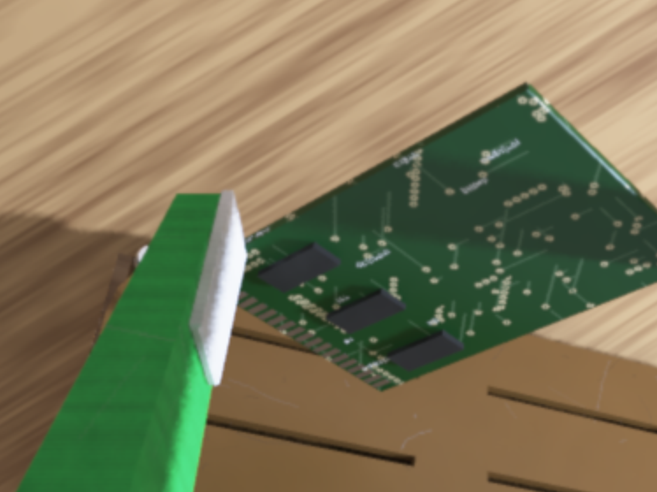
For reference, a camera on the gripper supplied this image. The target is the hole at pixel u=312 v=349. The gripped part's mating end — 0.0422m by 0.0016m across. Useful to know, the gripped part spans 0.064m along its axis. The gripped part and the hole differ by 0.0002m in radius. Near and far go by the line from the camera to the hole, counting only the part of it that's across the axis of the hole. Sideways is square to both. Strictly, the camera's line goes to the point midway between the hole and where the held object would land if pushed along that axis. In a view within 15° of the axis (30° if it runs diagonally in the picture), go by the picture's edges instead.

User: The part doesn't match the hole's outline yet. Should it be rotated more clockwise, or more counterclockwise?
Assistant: It should be rotated more counterclockwise.
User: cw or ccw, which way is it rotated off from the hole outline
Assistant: cw
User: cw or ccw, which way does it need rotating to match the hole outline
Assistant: ccw
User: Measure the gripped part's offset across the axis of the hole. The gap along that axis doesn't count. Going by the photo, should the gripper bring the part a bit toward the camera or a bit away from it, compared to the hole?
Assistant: A bit away from the camera, 13.1 mm.
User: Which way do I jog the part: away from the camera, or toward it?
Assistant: away
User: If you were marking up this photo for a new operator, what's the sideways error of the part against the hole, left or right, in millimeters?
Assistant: Left, 4.4 mm
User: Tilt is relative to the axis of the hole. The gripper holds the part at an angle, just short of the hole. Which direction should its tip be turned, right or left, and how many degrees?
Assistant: Right, 25 degrees
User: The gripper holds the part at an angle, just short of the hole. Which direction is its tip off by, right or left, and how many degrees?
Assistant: Left, 25 degrees
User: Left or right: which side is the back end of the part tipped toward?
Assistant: Right
